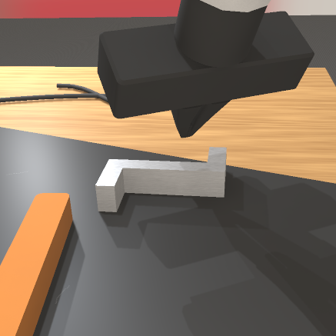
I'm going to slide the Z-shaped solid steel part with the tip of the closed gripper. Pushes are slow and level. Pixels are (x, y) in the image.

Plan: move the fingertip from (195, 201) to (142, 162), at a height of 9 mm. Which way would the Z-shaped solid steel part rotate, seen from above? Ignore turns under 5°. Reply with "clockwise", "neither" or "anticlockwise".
anticlockwise
